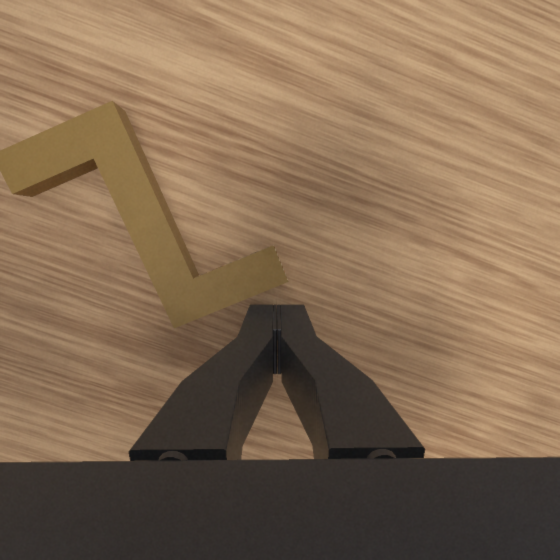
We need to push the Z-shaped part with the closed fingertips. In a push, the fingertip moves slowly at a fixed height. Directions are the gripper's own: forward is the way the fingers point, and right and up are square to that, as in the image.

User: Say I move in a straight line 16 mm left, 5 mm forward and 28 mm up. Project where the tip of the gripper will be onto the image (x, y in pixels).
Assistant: [237, 256]

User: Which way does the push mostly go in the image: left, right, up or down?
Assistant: up

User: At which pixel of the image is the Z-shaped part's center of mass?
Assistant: [149, 220]

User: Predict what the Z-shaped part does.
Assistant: It slides, and turns counterclockwise by about 10° (seen from above).
